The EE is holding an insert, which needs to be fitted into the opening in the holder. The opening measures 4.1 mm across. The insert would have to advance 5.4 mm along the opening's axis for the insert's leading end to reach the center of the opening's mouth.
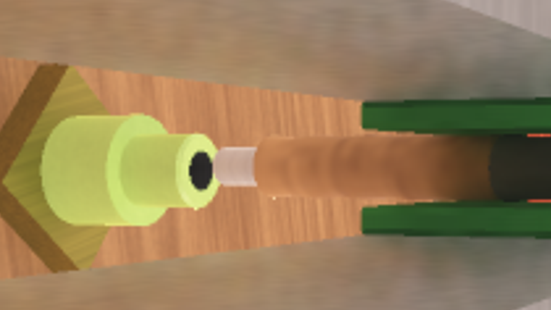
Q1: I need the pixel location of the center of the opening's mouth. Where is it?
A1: [201, 170]
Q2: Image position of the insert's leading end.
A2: [224, 166]
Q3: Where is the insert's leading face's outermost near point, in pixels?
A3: [211, 166]
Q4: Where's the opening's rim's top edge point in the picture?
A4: [201, 150]
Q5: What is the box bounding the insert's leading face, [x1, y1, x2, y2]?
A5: [211, 147, 237, 184]
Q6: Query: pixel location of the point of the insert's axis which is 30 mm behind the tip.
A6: [483, 167]
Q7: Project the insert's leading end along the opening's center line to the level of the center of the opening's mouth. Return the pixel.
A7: [180, 166]
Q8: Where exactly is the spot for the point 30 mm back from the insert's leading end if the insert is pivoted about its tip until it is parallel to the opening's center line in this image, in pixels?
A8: [511, 166]
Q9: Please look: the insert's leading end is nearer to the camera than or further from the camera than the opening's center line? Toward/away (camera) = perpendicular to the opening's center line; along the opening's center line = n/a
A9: nearer
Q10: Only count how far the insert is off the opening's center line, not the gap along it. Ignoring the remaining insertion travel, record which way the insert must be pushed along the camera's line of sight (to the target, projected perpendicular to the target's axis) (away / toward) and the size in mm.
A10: Away, 3.6 mm
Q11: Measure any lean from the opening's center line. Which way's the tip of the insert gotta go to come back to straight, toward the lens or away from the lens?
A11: Toward
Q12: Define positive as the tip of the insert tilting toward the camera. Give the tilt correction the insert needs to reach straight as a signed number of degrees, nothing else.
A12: 9.5
